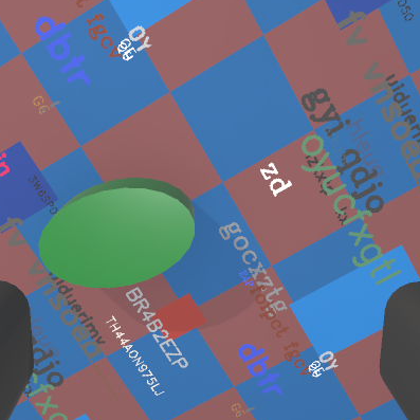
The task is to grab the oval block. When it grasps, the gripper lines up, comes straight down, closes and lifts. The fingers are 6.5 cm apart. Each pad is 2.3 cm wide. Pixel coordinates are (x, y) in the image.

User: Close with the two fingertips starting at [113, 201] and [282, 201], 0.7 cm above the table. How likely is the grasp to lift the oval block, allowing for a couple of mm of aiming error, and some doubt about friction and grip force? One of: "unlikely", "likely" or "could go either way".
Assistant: unlikely
